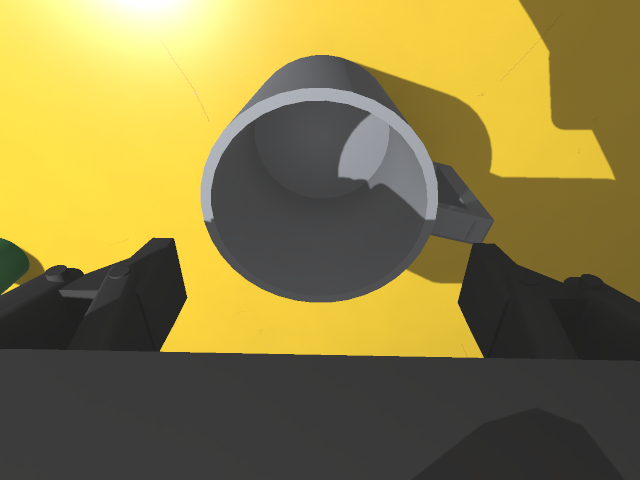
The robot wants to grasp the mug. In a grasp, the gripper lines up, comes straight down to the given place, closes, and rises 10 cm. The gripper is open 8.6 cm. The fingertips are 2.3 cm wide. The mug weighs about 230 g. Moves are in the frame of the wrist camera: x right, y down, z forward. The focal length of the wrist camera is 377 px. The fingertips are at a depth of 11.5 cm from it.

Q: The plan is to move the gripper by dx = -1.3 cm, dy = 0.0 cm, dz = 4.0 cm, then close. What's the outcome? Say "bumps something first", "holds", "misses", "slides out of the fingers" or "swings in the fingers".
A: bumps something first

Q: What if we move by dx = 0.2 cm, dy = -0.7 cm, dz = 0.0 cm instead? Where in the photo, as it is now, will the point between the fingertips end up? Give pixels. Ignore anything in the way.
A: (330, 248)

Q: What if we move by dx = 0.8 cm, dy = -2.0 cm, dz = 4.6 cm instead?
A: (340, 216)

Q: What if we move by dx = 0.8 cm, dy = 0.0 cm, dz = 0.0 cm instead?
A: (347, 272)

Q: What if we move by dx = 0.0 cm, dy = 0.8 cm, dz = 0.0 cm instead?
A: (322, 299)
